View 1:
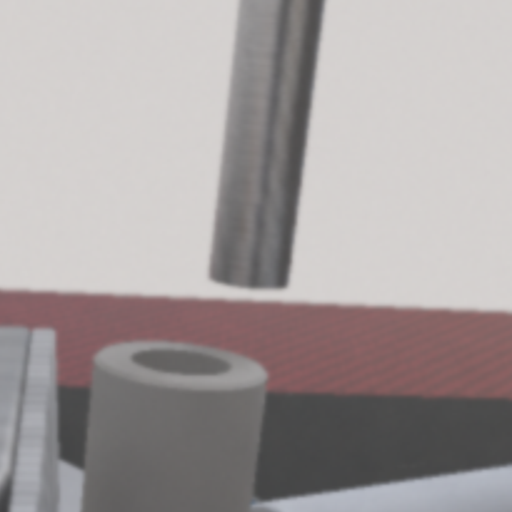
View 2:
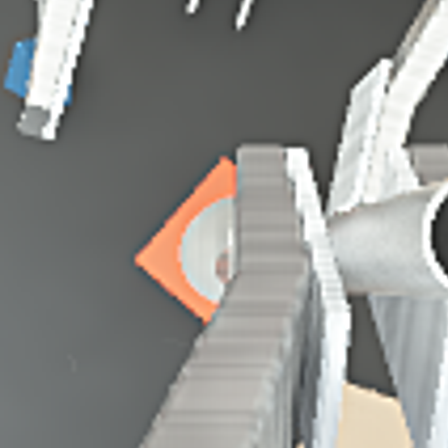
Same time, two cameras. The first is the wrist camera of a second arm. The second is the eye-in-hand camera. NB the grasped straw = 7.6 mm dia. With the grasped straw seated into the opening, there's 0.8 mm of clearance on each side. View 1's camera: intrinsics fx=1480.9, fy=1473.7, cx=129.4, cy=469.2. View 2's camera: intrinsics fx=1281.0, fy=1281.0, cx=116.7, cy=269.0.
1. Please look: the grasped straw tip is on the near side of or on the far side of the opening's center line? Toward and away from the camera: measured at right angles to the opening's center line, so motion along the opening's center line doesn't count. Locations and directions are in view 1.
Far side
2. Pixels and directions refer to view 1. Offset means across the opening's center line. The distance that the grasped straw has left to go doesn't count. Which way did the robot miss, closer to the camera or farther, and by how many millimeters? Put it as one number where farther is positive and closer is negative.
+7 mm
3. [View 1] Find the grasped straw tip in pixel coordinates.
(248, 281)
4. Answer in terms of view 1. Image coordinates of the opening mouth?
(181, 362)
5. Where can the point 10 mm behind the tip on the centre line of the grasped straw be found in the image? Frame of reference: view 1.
(261, 173)
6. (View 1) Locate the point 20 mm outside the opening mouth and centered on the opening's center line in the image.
(205, 138)
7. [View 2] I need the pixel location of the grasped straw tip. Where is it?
(235, 266)
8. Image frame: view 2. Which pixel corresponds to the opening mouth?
(271, 243)
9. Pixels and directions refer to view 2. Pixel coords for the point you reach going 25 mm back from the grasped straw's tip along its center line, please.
(250, 265)
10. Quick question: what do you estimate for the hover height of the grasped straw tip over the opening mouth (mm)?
7
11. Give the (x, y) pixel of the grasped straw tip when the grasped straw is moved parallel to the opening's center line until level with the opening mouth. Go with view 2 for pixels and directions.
(232, 267)
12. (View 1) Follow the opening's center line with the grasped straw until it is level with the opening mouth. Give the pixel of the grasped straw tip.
(239, 351)
